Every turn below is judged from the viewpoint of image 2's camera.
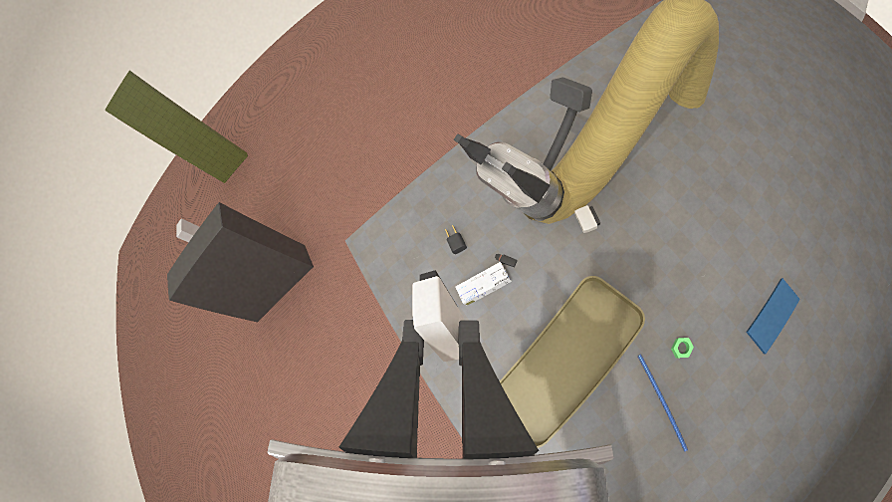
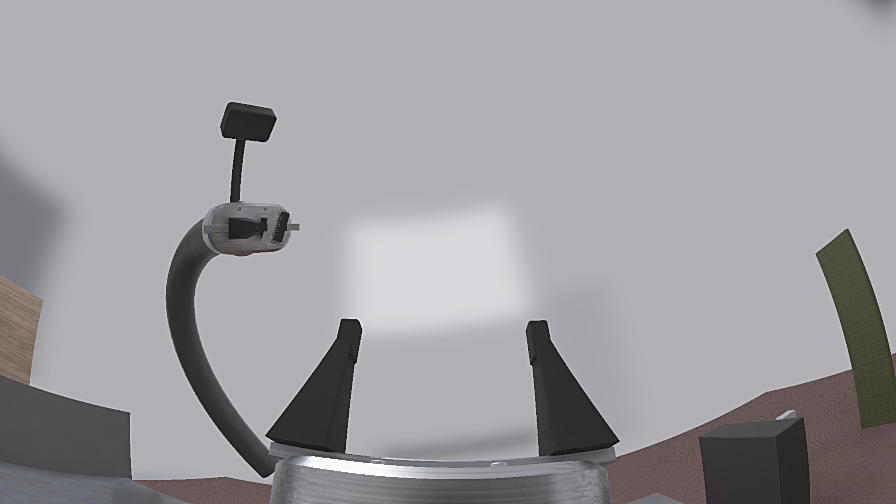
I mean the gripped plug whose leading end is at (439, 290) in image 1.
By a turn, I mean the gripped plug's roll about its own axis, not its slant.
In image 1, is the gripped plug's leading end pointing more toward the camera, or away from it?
away
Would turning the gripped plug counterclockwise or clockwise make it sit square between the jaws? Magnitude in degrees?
20 degrees counterclockwise
